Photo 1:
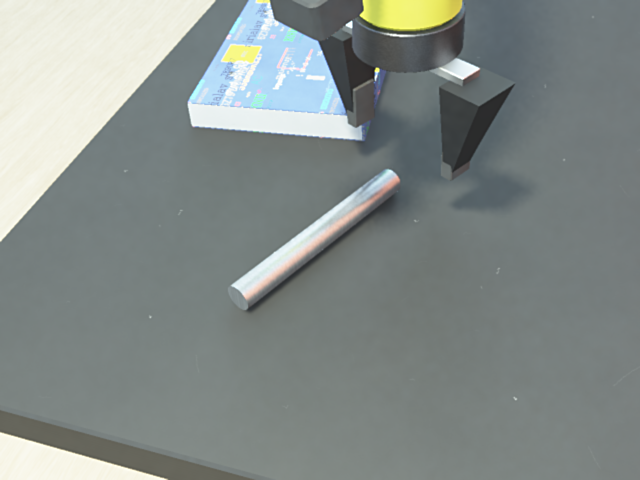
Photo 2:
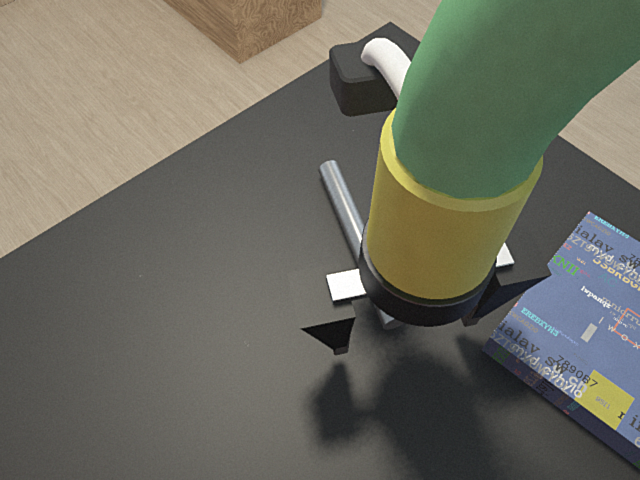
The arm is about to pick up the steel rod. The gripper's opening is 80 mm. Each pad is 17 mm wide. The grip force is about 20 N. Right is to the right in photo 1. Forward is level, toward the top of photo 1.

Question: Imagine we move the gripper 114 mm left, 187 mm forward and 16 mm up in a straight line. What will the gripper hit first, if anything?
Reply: Nothing
